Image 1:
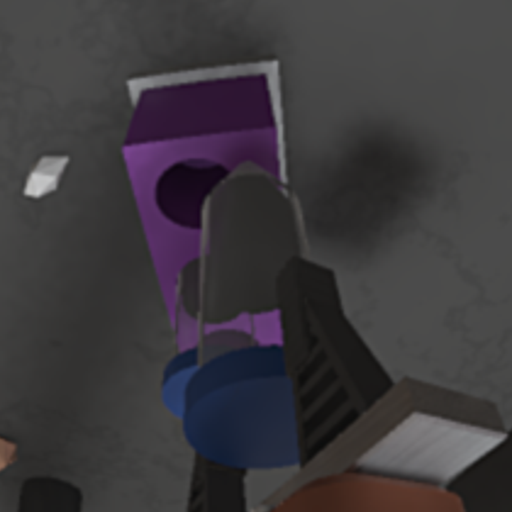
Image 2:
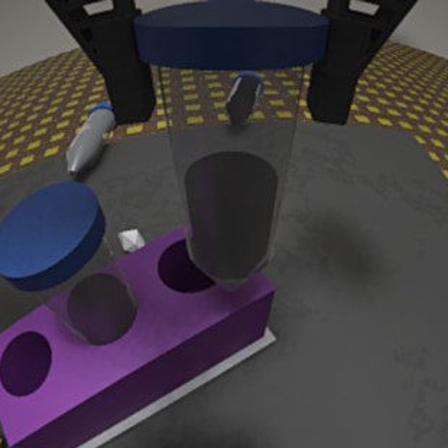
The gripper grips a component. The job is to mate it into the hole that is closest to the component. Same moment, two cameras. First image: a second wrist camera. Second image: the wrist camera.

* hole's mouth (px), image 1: [197, 195]
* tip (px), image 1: [248, 170]
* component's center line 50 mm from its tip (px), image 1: [256, 268]
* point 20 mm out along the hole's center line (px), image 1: [195, 229]
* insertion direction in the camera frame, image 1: [-0.07, -0.72, 0.69]
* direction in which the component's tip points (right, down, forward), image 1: [-0.07, -0.72, 0.69]
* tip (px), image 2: [231, 283]
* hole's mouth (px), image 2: [191, 263]
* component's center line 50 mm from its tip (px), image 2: [231, 189]
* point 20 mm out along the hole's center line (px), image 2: [185, 233]
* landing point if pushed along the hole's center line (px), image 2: [231, 285]
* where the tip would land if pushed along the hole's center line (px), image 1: [247, 168]
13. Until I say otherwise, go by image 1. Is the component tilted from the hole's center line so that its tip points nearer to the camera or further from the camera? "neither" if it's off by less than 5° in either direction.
neither
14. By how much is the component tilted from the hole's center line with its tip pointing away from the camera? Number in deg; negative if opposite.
0.0
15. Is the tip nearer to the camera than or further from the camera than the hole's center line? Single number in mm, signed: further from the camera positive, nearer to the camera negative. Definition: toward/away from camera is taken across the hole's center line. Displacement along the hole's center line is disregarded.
-10
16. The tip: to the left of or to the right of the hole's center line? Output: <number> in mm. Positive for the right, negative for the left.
17
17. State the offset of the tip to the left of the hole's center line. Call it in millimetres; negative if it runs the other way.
-17
